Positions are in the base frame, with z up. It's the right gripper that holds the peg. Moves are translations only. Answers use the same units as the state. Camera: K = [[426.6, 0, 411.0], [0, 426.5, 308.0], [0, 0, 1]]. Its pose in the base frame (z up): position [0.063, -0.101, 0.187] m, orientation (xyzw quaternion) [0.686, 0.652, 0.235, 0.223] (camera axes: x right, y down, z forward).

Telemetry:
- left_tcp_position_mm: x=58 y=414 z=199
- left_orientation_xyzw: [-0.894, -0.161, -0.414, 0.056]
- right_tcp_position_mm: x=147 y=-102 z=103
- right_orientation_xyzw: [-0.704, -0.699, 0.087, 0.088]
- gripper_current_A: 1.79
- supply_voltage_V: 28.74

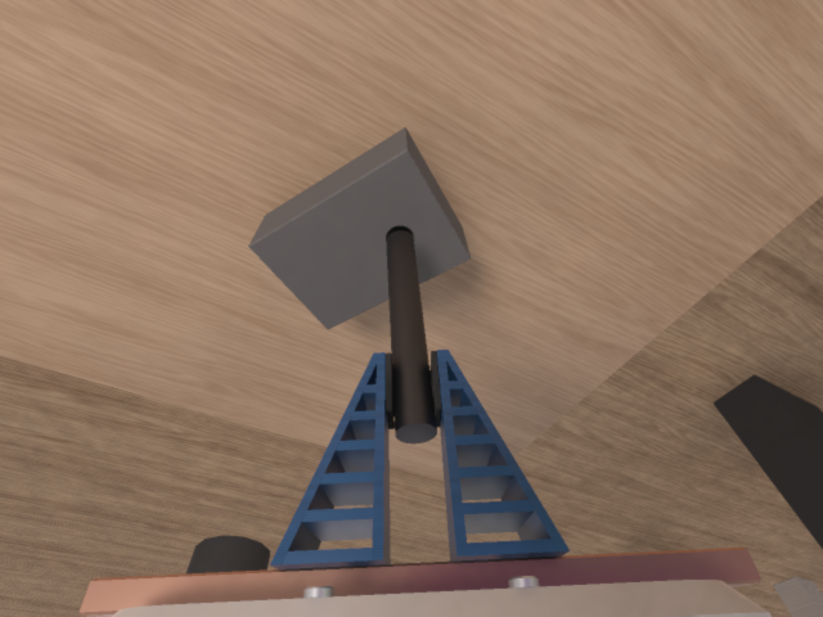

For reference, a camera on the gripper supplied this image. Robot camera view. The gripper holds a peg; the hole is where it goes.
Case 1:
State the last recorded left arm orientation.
[-0.894, -0.161, -0.414, 0.056]

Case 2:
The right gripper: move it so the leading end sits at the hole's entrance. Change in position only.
x=4 y=0 z=-10
